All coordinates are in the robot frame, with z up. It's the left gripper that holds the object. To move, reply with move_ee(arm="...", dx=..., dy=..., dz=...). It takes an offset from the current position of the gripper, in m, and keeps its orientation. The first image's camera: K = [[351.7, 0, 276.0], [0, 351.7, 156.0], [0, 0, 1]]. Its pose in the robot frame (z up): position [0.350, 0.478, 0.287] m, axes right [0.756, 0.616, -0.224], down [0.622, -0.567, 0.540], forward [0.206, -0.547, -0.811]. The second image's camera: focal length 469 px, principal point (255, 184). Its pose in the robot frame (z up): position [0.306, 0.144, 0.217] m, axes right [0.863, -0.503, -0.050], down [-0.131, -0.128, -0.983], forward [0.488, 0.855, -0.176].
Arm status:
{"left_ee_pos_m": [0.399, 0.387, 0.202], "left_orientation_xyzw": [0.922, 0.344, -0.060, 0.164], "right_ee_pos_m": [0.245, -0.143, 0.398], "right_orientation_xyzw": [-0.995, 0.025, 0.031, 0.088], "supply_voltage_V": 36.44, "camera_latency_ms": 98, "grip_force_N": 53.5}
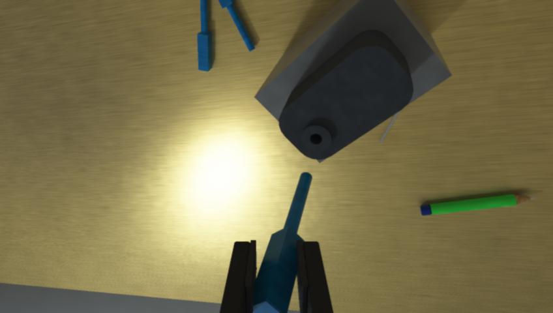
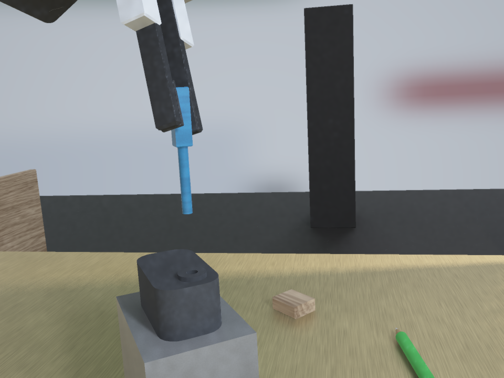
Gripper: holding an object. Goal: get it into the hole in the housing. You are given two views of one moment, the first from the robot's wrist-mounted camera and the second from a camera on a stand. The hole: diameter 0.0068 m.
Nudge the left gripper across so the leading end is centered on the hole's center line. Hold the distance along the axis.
move_ee(arm="left", dx=0.000, dy=0.000, dz=0.000)
